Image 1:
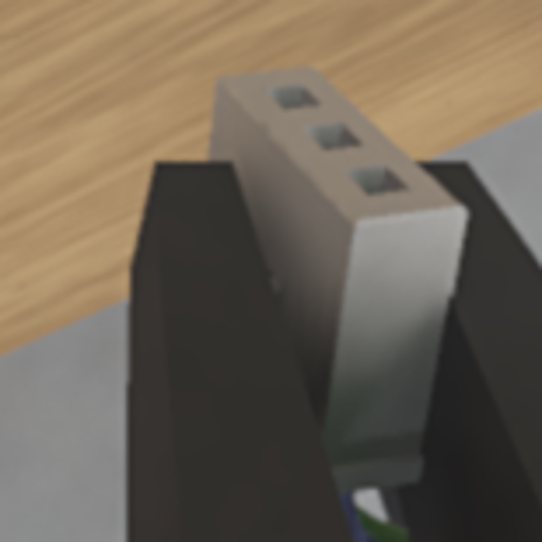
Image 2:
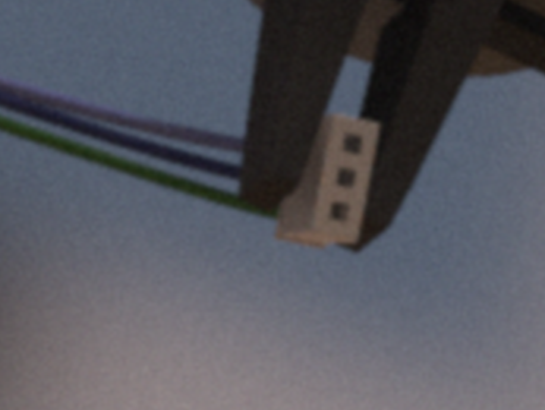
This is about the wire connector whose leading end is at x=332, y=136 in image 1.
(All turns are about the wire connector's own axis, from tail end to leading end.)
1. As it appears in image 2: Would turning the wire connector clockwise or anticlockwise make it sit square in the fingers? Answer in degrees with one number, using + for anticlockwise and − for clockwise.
-12

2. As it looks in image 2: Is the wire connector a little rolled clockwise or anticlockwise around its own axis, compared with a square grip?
Anticlockwise

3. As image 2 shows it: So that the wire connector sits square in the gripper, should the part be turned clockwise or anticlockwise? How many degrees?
Clockwise, 12°

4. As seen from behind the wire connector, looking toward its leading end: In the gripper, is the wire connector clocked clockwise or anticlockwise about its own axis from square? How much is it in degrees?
Clockwise, 12°

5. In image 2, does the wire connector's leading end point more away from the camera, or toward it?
Toward
